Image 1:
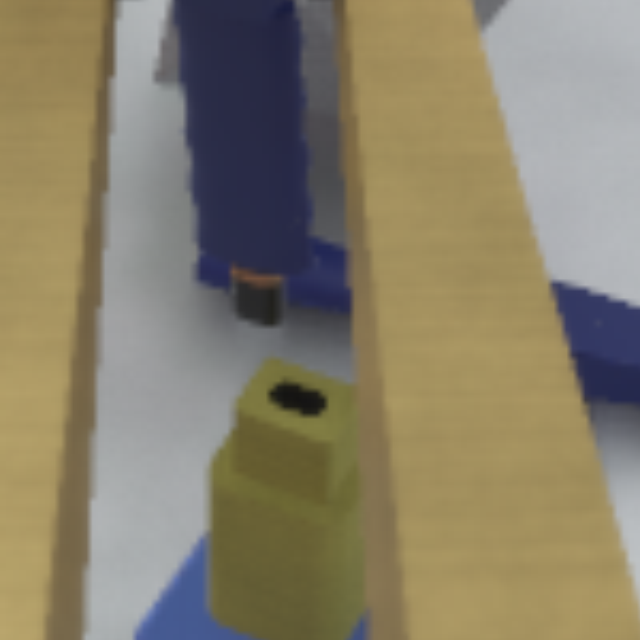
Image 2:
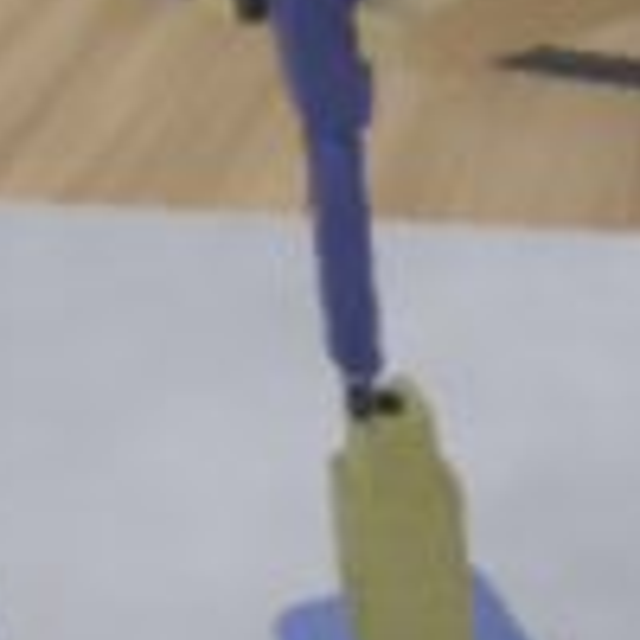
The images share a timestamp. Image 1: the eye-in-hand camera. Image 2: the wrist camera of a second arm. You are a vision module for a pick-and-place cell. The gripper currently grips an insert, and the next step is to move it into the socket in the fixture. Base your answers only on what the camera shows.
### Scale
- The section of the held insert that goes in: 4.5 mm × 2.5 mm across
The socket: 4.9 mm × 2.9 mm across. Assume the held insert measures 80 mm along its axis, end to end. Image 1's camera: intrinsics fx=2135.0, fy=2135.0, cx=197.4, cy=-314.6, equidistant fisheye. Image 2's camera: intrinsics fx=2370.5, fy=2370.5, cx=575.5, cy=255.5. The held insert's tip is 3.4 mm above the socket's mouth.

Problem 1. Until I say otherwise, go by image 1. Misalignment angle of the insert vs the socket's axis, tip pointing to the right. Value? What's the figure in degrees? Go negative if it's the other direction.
4

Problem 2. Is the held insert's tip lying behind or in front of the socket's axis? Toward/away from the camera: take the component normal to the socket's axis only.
Behind

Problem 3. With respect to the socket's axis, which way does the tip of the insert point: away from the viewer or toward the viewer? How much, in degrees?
4° toward

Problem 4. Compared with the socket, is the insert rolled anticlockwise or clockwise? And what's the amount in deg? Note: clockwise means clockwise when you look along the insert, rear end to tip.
Hard to tell from this view: somewhere between 8° clockwise and 29° anticlockwise. A closer look or another angle would help.
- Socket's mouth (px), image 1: (298, 398)
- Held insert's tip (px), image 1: (259, 314)
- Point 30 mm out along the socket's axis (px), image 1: (306, 113)
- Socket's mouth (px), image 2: (388, 403)
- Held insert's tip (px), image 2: (359, 409)
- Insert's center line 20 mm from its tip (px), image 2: (340, 222)
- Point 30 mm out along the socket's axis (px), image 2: (364, 109)
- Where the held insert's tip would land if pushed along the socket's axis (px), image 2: (362, 441)
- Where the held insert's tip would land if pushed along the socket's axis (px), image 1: (259, 343)
